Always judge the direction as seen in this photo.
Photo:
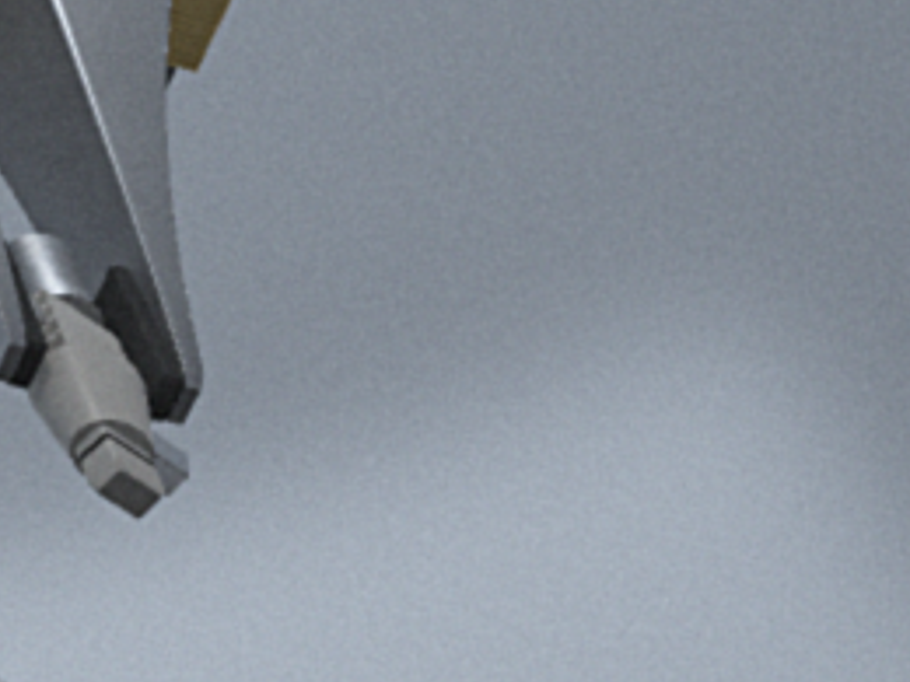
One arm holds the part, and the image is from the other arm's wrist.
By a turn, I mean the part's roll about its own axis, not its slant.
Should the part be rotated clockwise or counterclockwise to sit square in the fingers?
Counterclockwise
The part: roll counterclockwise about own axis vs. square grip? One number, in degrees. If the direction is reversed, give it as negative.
-20
